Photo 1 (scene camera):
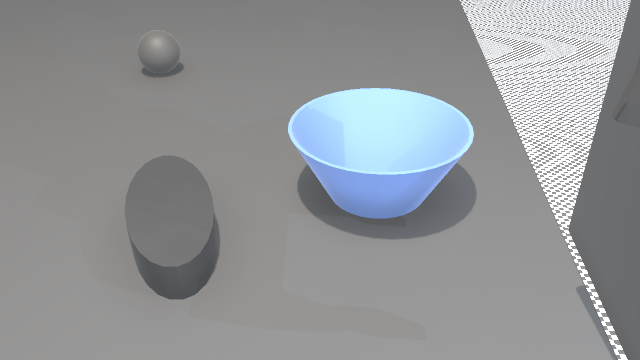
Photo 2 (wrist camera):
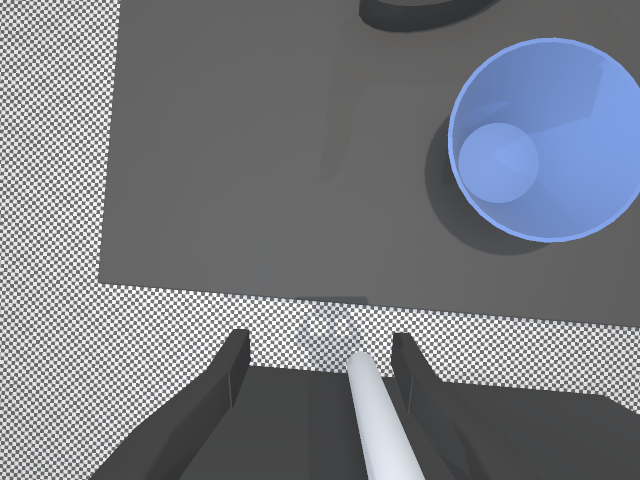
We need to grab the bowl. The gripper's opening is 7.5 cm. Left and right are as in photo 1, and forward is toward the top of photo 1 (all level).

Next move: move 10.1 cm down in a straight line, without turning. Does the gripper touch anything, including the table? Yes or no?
No
